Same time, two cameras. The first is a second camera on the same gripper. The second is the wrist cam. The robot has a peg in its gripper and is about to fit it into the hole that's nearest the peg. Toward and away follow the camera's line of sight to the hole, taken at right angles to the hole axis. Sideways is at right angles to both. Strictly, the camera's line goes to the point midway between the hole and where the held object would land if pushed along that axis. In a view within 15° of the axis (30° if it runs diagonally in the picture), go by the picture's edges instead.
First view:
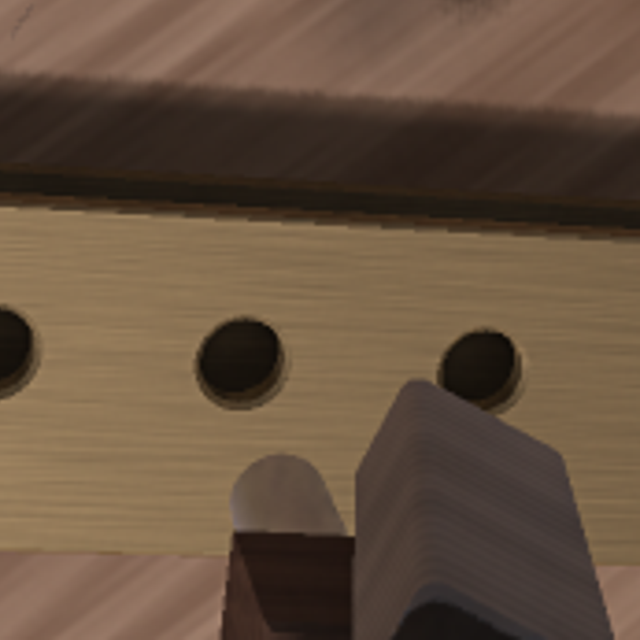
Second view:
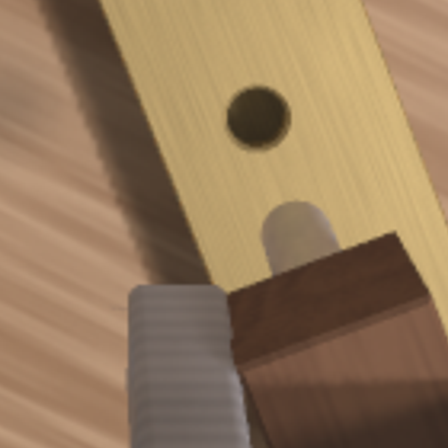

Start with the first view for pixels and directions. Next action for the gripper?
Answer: Tilt the peg's tail end 3° away from the camera, pivoting on its tip. Shift the peg 2.7 mm right and 3.9 mm away from the camera. Then guide it straight in.
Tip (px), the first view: [278, 501]
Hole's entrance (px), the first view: [243, 363]
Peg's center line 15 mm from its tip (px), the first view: [310, 581]
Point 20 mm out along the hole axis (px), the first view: [290, 449]
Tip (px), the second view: [296, 234]
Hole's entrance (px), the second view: [256, 118]
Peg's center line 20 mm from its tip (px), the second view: [325, 310]
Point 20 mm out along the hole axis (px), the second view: [277, 156]
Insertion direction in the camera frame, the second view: [0.00, -0.09, 1.00]
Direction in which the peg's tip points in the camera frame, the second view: [0.01, -0.15, 0.99]
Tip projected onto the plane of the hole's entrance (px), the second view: [256, 155]
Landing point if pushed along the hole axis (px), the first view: [197, 341]
